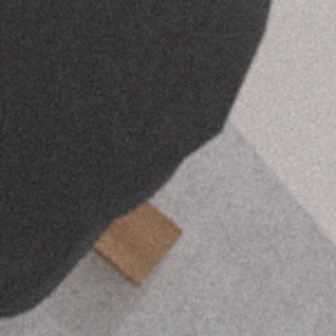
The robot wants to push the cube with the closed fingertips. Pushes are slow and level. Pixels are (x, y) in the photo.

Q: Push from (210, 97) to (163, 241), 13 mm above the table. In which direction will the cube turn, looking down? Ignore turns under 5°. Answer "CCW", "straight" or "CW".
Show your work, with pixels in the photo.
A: In the photo, it goes mostly down.
The center of mass is at (133, 238).
The push's line passes right of the center of mass.
Pushing down, right of the center of mass, turns it clockwise.
Answer: CW
